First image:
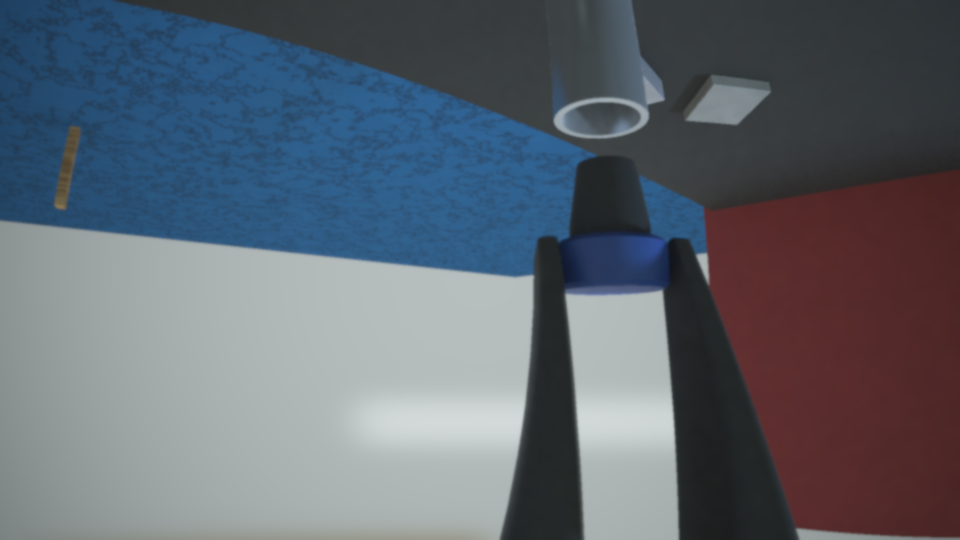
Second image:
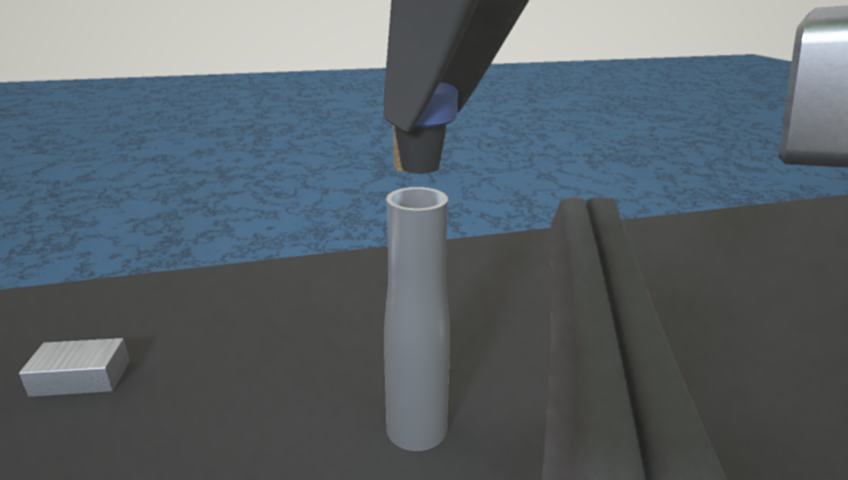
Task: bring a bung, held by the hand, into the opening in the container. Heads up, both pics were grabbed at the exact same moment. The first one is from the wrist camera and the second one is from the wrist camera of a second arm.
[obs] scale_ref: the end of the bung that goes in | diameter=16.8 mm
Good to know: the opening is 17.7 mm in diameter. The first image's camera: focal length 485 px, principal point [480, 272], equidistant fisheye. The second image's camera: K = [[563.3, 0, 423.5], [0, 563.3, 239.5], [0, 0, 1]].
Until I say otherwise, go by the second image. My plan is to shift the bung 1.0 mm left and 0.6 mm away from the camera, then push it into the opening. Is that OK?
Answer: Yes. It's already straight, so go ahead.
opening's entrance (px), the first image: [601, 119]
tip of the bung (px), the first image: [606, 166]
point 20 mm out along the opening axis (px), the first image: [607, 206]
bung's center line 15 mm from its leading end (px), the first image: [610, 235]
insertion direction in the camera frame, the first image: [0.00, -0.99, 0.13]
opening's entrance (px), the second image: [417, 198]
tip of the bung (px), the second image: [420, 167]
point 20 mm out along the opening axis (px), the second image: [417, 141]
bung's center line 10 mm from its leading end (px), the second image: [420, 138]
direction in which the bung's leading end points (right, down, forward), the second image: [-0.01, 0.90, 0.44]
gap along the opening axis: 11.4 mm
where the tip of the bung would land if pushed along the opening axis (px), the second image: [420, 198]
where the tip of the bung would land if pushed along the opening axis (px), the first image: [602, 117]
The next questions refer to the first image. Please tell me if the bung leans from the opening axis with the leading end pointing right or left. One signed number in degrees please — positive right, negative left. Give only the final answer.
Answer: 0
